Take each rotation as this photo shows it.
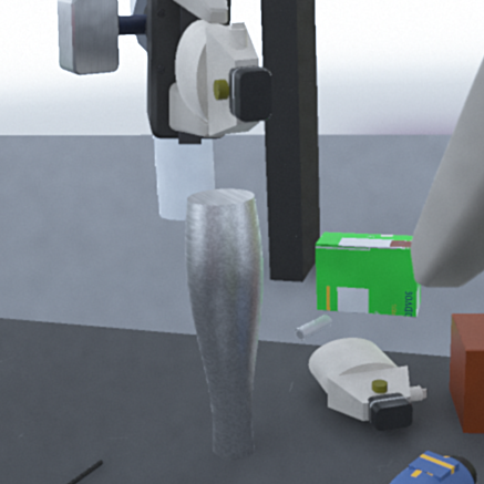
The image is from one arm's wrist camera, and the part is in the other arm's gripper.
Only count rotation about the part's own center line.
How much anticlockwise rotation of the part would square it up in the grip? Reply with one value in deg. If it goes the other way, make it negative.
-3
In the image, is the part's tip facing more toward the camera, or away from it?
toward
